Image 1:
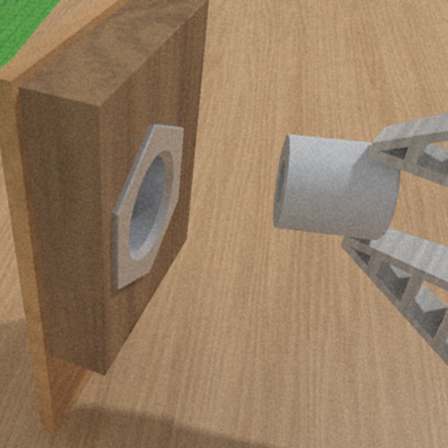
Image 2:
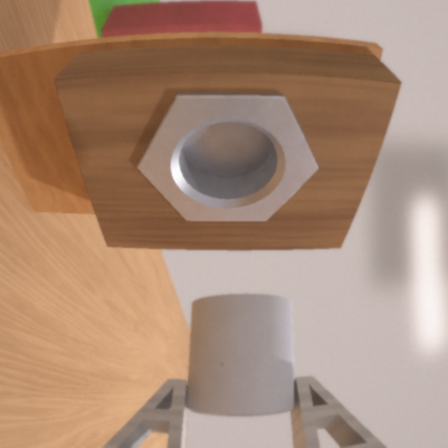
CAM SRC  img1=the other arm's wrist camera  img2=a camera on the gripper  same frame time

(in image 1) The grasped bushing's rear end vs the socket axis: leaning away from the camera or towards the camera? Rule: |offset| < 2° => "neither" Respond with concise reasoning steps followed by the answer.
If it were straight, the grasped bushing would be seen about 84° from end-on
It's seen about 96° from end-on
Its rear end leans 96 - 84 = 12° away from the camera, so its leading end points towards the camera
So: Away
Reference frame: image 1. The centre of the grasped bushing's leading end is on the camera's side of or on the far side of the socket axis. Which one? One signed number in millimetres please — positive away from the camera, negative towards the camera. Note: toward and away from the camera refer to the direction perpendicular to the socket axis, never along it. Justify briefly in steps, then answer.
Image 1: leading end at [280, 181], socket at [152, 206]
Image 2: leading end at [241, 305], socket at [228, 168]
Let g be the gap along the axis, d the offset away from image 1's camera, and s the offset downward in image 1
s ≈ -16.2 mm
In image 1 it looks 33.5 mm out along the axis: 0.96 g + 0.29 d + 0.01 s = 33.5
In image 2 it looks 2.6 mm across the axis (right is positive): -0.65 d - 0.76 s = 2.6
Solving: g = 30.6 mm, d = 14.9 mm
So: 14.9
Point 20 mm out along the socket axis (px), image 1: [219, 225]
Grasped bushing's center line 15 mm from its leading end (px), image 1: [334, 187]
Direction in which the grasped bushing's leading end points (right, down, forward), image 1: [-0.98, -0.12, 0.13]
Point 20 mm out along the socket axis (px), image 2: [230, 222]
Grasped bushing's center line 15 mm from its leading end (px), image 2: [241, 359]
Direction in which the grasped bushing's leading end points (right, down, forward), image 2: [0.04, -0.84, 0.54]
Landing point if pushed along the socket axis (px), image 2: [238, 220]
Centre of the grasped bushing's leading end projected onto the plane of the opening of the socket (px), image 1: [181, 156]
